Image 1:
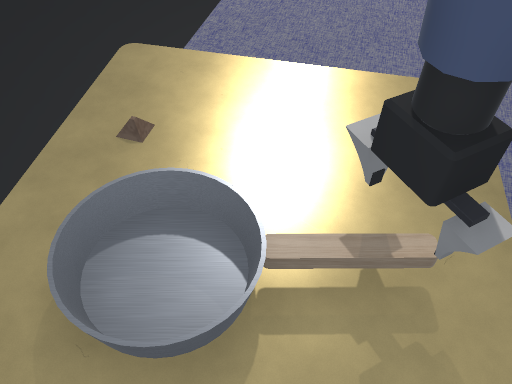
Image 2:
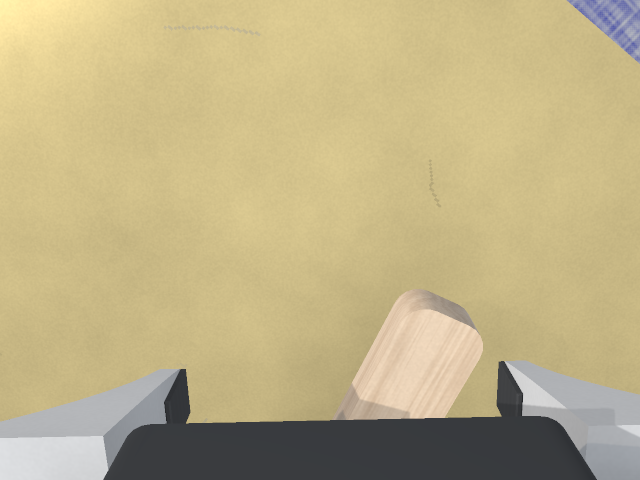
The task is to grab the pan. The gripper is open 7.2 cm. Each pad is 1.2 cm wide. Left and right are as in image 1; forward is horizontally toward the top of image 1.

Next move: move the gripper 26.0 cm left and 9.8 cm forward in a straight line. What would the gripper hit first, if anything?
Nothing
